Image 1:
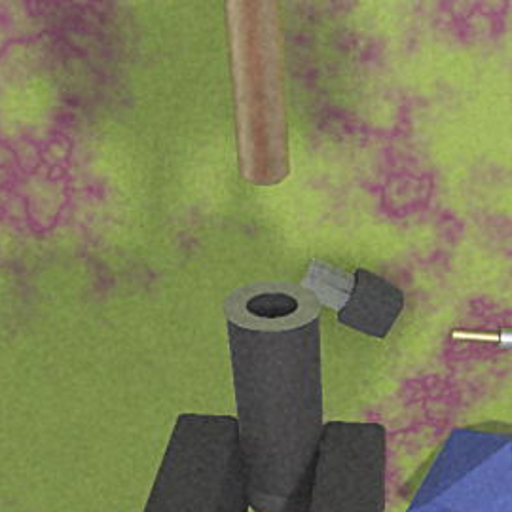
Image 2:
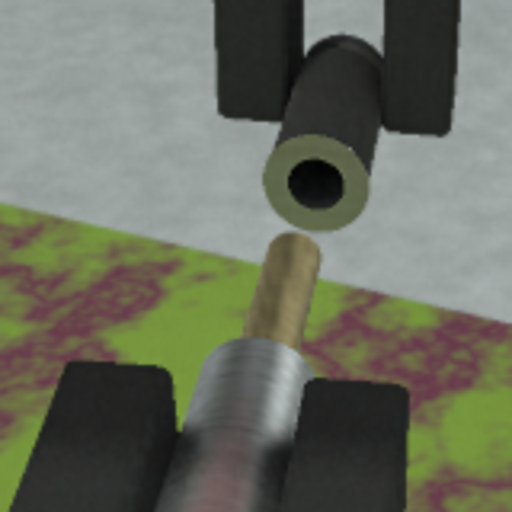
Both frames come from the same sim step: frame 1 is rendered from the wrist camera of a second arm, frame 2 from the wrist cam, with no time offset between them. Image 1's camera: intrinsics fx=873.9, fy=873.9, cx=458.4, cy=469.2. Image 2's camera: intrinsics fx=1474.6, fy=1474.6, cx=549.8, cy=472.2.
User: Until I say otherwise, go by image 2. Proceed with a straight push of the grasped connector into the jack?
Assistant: Yes. It's lined up and straight, so slide it straight in.
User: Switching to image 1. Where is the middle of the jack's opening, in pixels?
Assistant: [272, 305]
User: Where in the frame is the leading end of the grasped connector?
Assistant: [264, 178]
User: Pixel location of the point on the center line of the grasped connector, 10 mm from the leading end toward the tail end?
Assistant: [255, 43]
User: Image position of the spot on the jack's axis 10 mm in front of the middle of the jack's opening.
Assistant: [264, 195]
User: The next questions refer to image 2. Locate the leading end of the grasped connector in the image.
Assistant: [295, 252]
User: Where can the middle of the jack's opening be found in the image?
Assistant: [316, 184]
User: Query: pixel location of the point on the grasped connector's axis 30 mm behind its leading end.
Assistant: [227, 502]
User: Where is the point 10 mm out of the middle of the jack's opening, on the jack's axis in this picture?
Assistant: [300, 243]
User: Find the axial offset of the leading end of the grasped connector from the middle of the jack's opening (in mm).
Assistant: 11.4 mm
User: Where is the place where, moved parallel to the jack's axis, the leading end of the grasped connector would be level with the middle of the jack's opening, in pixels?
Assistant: [313, 183]
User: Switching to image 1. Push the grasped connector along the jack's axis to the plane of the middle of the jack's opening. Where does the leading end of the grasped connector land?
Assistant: [274, 305]
